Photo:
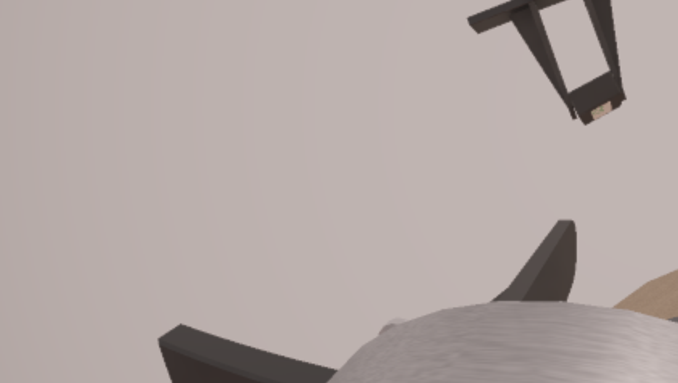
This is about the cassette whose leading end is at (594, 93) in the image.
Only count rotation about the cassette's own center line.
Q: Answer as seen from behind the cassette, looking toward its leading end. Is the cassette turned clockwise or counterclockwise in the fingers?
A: Clockwise
